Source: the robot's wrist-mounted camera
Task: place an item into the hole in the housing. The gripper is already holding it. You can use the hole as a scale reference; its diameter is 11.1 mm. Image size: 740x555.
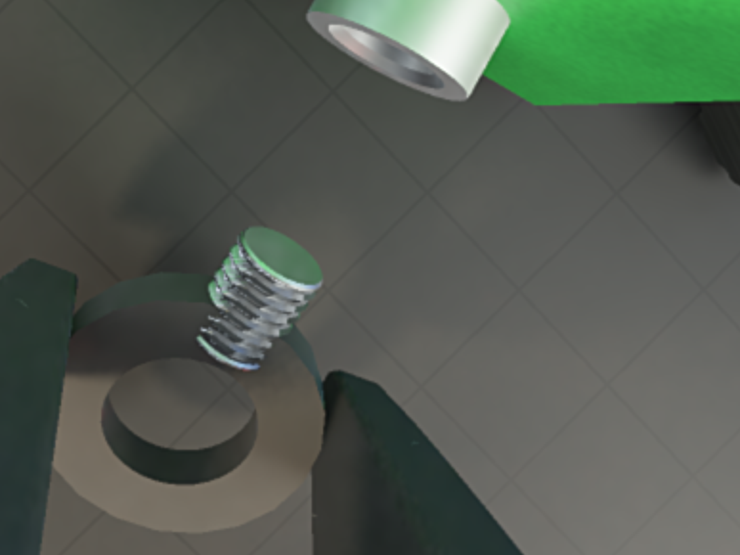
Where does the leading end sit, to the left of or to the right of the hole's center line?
Right
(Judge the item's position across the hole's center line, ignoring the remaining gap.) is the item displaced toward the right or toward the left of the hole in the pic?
toward the right
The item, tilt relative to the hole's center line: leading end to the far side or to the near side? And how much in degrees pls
Near side, 23°
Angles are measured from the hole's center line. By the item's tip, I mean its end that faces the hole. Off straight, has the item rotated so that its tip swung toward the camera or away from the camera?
Toward the camera
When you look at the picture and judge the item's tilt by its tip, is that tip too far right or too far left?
The tip is too far right.
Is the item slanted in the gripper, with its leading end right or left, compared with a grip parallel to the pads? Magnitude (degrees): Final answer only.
Right, 6°
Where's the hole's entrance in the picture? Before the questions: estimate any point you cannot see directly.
(385, 57)
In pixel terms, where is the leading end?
(283, 255)
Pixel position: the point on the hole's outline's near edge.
(390, 47)
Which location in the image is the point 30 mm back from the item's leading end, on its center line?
(147, 455)
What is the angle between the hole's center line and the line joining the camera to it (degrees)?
79°
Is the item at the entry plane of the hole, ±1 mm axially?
No
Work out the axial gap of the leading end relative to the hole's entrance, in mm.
22.7 mm
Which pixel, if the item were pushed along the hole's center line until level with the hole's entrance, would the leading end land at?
(393, 57)
